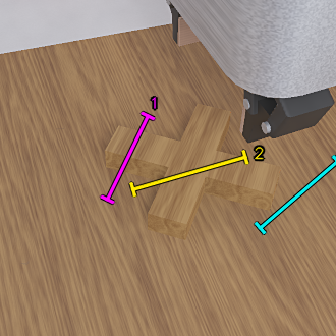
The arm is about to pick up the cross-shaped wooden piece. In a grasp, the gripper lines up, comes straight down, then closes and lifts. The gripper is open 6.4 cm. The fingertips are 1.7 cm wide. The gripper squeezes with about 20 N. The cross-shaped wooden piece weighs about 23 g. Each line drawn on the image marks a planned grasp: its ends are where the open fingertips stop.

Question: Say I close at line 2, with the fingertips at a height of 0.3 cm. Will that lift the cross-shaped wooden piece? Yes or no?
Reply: Yes
